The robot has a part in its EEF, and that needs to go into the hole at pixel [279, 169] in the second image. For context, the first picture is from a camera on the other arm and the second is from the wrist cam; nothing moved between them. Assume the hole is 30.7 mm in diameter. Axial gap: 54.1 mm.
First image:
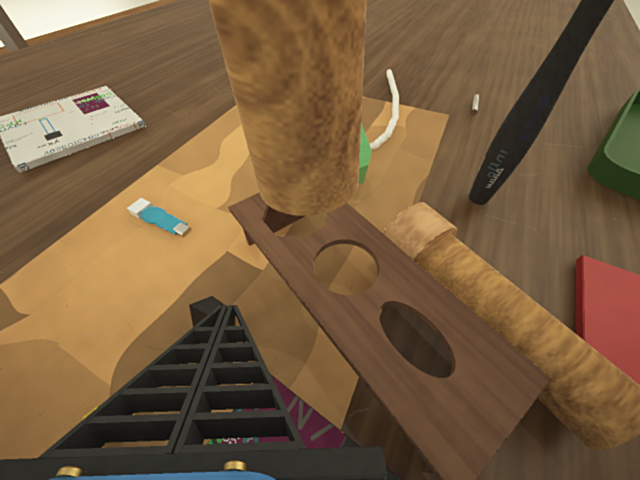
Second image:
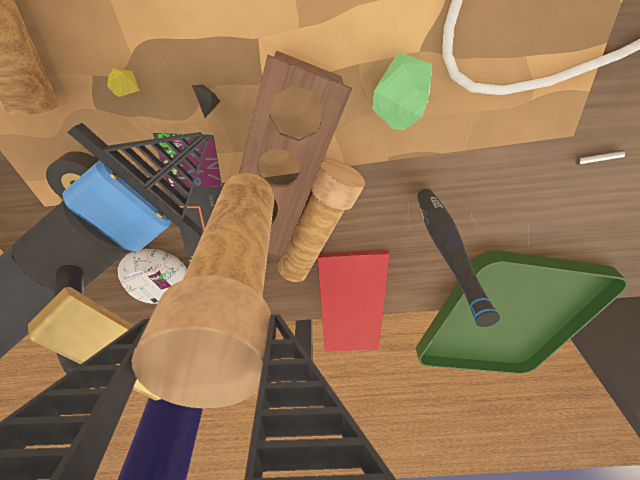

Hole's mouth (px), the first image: (346, 265)
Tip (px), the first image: (308, 182)
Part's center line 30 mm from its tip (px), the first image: (296, 72)
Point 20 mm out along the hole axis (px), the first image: (349, 238)
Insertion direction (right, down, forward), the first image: [-0.01, 0.62, 0.78]
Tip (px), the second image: (248, 197)
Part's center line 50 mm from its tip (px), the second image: (234, 246)
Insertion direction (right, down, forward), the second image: [-0.02, -0.64, 0.77]
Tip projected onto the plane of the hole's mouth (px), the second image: (259, 156)
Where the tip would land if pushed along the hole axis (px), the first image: (311, 275)
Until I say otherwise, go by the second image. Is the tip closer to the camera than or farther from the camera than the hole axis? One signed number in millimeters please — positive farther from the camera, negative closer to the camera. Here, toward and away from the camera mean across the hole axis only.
-6.3
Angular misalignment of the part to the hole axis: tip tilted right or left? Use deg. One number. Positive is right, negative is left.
-0.3
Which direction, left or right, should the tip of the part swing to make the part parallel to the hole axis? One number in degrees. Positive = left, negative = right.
-0.3
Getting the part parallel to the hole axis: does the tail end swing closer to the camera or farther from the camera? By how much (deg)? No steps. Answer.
Farther, 6.1°
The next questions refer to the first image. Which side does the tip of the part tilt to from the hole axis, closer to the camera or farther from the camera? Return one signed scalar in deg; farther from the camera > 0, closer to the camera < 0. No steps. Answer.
-4.5
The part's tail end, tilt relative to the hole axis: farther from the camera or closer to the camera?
Farther
